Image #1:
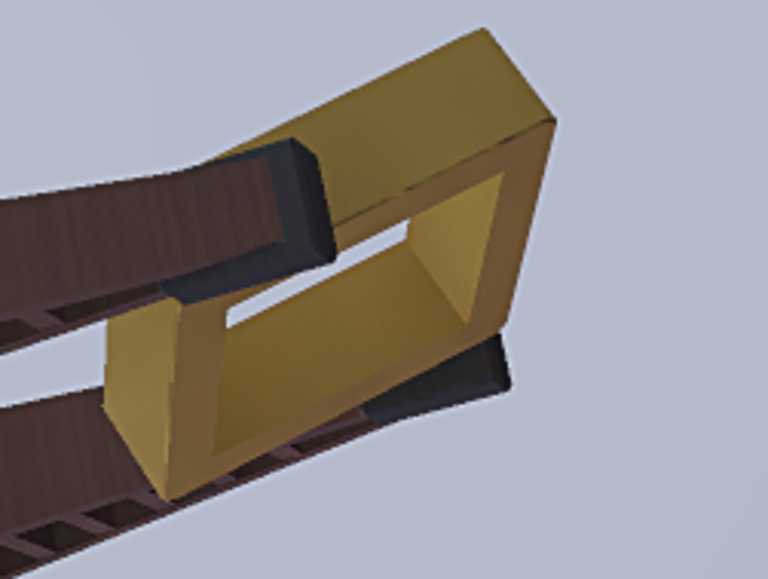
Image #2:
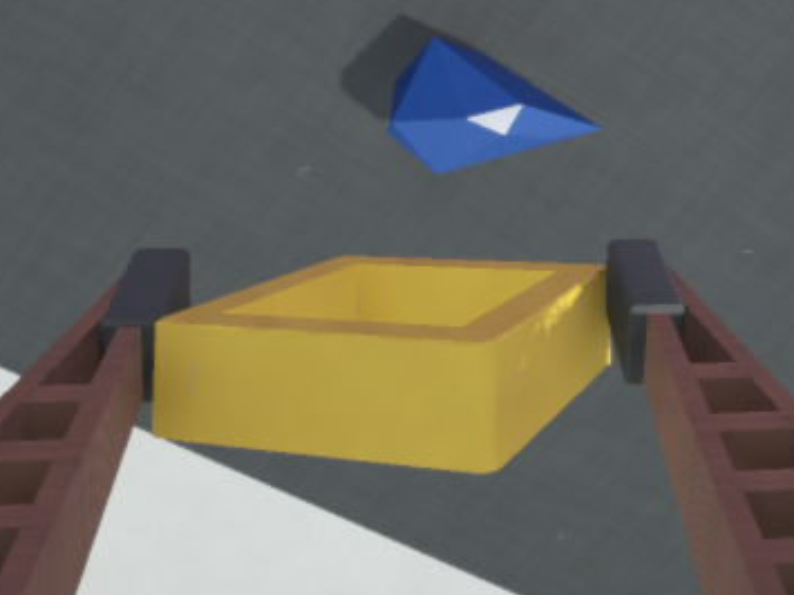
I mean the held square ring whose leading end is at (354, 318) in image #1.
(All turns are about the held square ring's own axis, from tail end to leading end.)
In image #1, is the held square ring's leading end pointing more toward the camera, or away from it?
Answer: Toward

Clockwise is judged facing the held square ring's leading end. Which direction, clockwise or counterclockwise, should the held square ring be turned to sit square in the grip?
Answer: Counterclockwise
